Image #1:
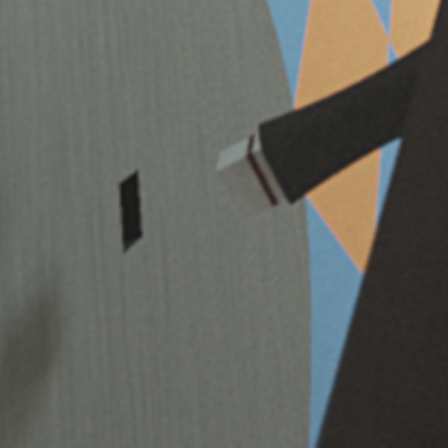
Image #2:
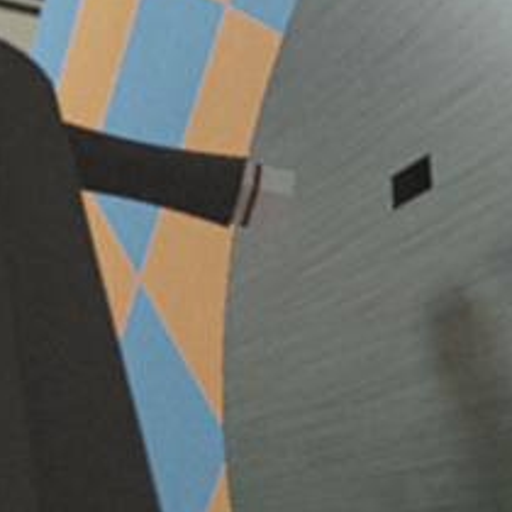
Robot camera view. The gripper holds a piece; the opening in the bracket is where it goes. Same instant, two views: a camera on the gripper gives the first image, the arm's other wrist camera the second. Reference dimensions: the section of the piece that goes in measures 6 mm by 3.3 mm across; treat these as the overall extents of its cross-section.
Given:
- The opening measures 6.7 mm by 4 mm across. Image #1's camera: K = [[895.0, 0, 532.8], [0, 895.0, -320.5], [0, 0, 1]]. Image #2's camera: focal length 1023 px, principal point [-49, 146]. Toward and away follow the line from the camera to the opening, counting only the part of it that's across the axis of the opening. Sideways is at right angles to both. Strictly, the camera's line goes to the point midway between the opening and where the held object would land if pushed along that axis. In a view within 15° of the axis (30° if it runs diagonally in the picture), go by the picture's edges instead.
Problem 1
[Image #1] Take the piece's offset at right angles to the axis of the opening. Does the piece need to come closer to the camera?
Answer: No.

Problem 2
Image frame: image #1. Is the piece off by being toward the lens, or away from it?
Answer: Toward the lens, 5 mm.

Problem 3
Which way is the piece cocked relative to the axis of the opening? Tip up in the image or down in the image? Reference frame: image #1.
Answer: Down

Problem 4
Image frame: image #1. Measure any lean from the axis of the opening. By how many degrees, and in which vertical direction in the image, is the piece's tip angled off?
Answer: 19.2° down

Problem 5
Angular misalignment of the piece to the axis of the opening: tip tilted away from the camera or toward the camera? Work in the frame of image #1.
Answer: Toward

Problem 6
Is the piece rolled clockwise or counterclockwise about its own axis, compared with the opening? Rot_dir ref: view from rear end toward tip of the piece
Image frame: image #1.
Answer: Counterclockwise

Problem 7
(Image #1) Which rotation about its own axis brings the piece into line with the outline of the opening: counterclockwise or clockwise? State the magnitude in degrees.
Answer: 17.9° clockwise
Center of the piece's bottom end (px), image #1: [230, 187]
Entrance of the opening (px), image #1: [130, 210]
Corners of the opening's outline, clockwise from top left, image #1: [118, 183], [138, 168], [142, 237], [122, 254]
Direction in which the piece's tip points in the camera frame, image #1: [-0.90, 0.41, -0.16]
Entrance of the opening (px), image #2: [411, 182]
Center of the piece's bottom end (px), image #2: [286, 203]
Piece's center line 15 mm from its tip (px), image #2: [139, 171]
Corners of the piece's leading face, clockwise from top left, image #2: [294, 172], [292, 195], [278, 234], [280, 211]
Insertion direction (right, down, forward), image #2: [0.97, 0.20, 0.14]
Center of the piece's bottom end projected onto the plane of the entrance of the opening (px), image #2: [400, 227]
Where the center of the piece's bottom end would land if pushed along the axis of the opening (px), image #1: [107, 203]
